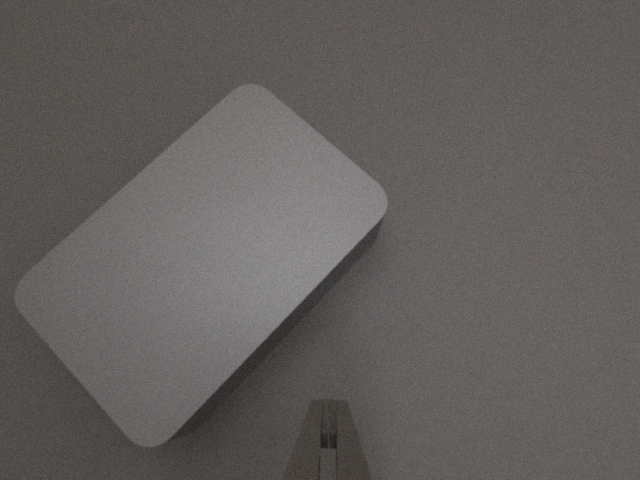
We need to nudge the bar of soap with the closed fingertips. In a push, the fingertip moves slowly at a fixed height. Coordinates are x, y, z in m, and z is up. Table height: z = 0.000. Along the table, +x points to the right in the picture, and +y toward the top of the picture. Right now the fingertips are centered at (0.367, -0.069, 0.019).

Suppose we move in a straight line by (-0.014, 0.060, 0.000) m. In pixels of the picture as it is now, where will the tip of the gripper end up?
(279, 181)

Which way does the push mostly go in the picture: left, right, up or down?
up

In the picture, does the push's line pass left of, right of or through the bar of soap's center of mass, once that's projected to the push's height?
Right of it

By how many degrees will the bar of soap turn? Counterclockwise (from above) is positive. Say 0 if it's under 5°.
33

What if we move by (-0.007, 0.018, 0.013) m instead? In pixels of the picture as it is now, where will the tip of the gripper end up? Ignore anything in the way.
(299, 325)

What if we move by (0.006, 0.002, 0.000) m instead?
(354, 396)

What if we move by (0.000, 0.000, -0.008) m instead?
(329, 404)

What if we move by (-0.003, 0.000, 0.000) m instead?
(315, 405)

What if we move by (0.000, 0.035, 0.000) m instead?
(328, 268)
